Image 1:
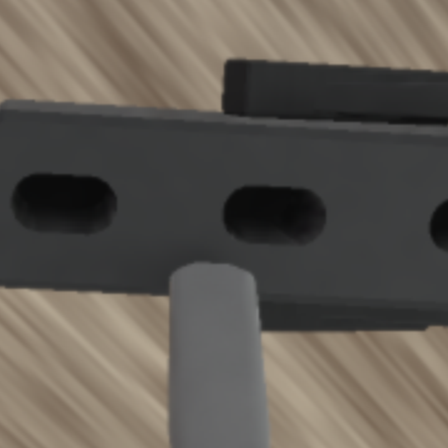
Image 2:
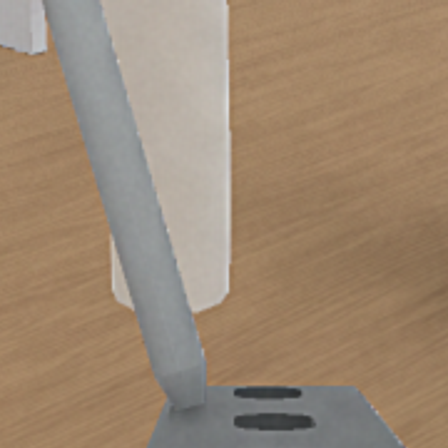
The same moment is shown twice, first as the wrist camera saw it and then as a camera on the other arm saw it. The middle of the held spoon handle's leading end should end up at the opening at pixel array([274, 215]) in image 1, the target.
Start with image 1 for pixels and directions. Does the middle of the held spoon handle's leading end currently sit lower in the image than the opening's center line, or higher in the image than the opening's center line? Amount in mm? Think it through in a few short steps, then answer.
Leading end at (212, 274), opening at (274, 215)
Gap along the axis ≈ 0.8 mm
Pushed straight in, it lands at (211, 273)
Its miss has a component of 57.0 px toward the bottom of the picture
Scale that way ≈ 6.85 px/mm
Offset = 57.0 / 6.85 = 8.3 mm
Final answer: 8.3 mm lower
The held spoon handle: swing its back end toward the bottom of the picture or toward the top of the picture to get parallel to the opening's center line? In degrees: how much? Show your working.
Leading end at (212, 274)
30 mm back along its center line: (216, 370)
If it were straight, that would be at (235, 308)
The difference has a component of 63.6 px toward the bottom of the picture
At about 7.62 px/mm, that's 63.6 / 7.62 = 8.3 mm
Its back end leans asin(8.3 / 30) = 16° that way, so its leading end points toward the top of the picture
Final answer: 16° up
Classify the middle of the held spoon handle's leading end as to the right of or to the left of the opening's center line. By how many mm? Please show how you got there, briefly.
Leading end at (212, 274), opening at (274, 215)
Gap along the axis ≈ 0.8 mm
Pushed straight in, it lands at (211, 273)
Its miss has a component of 62.0 px to the left
Scale that way ≈ 6.78 px/mm
Offset = 62.0 / 6.78 = 9.1 mm
Final answer: 9.1 mm left
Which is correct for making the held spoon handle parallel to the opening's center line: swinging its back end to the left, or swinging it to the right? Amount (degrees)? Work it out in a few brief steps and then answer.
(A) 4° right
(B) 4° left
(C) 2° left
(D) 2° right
Leading end at (212, 274)
30 mm back along its center line: (216, 370)
If it were straight, that would be at (235, 308)
The difference has a component of 17.2 px to the left
At about 7.68 px/mm, that's 17.2 / 7.68 = 2.2 mm
Its back end leans asin(2.2 / 30) = 4° that way, so its leading end points to the right
Final answer: A
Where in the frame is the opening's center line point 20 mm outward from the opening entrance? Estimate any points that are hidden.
(295, 232)
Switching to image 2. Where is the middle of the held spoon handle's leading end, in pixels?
(191, 405)
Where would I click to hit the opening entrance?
(274, 421)
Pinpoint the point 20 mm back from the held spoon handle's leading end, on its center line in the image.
(138, 225)
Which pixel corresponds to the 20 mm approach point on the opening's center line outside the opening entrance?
(275, 224)
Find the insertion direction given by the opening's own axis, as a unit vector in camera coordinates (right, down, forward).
[0.00, 0.97, 0.22]
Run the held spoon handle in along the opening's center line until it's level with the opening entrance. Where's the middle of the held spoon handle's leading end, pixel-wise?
(191, 412)
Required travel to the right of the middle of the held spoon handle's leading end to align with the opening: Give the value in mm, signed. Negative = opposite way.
8.9
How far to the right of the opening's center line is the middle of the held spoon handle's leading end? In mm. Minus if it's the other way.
-8.9
